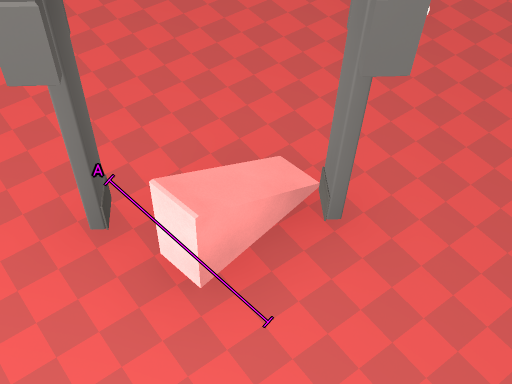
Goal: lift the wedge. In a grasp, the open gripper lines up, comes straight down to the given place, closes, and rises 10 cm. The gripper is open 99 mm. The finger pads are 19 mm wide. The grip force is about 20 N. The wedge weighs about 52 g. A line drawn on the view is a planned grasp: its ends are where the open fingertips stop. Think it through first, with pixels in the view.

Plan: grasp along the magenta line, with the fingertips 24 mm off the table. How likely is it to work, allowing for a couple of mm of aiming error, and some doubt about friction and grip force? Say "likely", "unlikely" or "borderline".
Open fingertips: [109, 180] and [268, 322]
Way in: clear.
The fingers overlap it by 26 mm from their tips.
Width at the pads: 26 mm
Once gripped, the pads press on it head-on.
Weight: about 52 g
Center of mass: [225, 210], 26 mm horizontally from the middle of where it's gripped
The pads can hold that.
Answer: likely
